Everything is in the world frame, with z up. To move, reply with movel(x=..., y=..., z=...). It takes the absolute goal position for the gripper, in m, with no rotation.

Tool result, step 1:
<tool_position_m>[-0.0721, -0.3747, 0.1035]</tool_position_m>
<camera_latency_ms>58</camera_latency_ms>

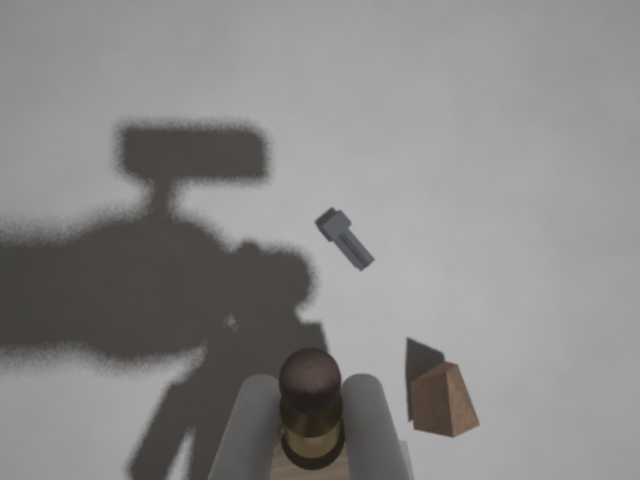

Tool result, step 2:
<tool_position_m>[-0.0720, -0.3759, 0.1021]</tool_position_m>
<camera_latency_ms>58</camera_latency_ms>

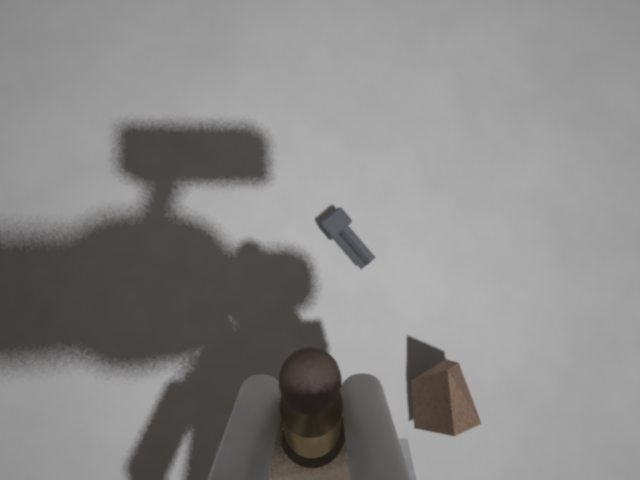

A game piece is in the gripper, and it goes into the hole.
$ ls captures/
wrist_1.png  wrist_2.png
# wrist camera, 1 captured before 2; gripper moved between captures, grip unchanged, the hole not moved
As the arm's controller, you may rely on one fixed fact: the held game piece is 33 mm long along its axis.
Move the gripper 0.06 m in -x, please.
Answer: movel(x=-0.1320, y=-0.3759, z=0.1021)
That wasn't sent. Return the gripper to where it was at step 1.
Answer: movel(x=-0.0721, y=-0.3747, z=0.1035)
